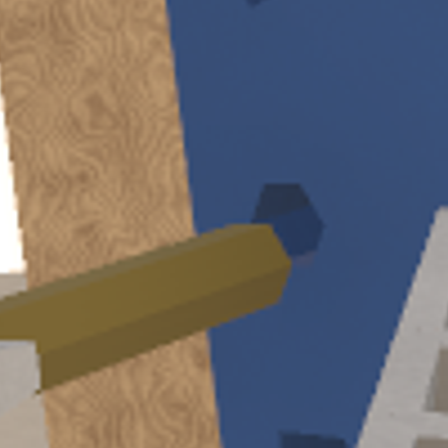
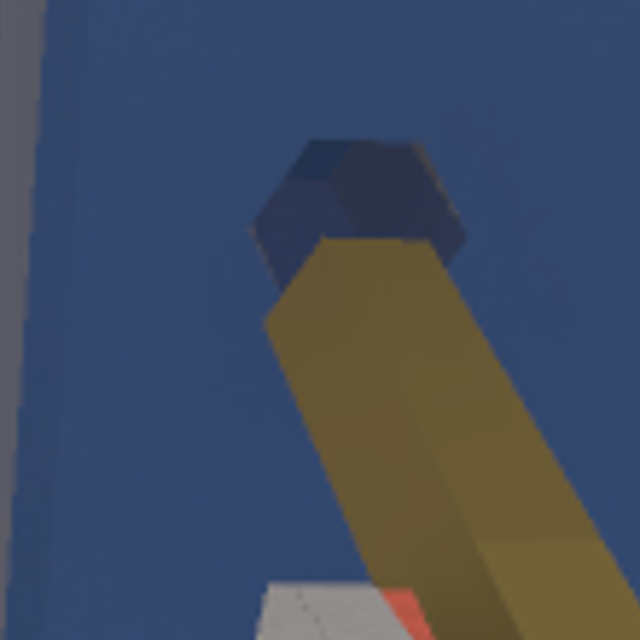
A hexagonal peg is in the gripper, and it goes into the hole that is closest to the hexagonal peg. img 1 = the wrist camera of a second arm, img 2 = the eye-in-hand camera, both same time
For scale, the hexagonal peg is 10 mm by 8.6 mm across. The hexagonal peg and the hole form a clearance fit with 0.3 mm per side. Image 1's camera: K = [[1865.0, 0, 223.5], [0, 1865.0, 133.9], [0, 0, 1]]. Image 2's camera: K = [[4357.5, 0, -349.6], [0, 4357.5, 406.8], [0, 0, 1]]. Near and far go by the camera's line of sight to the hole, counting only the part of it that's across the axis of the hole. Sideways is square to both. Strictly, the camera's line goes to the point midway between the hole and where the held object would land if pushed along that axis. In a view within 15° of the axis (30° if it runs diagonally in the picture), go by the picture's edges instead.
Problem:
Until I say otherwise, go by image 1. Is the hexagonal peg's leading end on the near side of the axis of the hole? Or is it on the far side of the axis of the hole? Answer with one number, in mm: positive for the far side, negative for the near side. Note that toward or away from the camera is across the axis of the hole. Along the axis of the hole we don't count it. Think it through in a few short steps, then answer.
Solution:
Image 1: tip at (259, 261), hole at (286, 225)
Image 2: tip at (366, 323), hole at (358, 233)
Let g be the gap along the axis, d the offset away from image 1's camera, and s the offset downward in image 1
s ≈ 2.8 mm
In image 1 it looks 4.1 mm out along the axis: 0.65 g + 0.76 d - 0.01 s = 4.1
In image 2 it looks -1.6 mm across the axis (right is positive): -0.96 d - 0.27 s = -1.6
Solving: g = 5.3 mm, d = 0.9 mm
Final answer: 0.9
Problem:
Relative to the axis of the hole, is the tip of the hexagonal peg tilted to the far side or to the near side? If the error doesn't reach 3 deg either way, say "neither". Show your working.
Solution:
If it were straight, the hexagonal peg would be seen about 42° from end-on
It's seen about 42° from end-on
Its tail end leans 42 - 42 = 0°
Final answer: neither
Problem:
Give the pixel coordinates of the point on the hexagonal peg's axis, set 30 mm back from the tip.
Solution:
(66, 328)
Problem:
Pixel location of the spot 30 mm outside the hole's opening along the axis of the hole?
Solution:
(100, 286)
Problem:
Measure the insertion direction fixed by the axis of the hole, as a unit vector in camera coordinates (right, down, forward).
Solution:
[0.64, -0.17, 0.75]
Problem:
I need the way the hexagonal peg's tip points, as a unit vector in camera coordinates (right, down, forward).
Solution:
[0.64, -0.17, 0.75]
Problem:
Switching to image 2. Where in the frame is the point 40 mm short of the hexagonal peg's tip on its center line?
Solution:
(517, 626)
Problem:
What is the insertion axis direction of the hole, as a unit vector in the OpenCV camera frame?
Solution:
[0.01, -0.31, 0.95]
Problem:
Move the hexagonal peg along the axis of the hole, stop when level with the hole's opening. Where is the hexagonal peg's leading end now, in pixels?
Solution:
(350, 291)
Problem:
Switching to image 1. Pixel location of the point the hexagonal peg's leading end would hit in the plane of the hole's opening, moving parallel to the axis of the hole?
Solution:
(289, 251)
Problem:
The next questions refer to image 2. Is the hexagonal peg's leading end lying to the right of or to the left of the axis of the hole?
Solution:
left
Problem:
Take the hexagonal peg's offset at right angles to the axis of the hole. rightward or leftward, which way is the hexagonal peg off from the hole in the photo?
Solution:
leftward
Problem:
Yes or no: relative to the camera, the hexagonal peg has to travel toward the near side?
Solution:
Yes
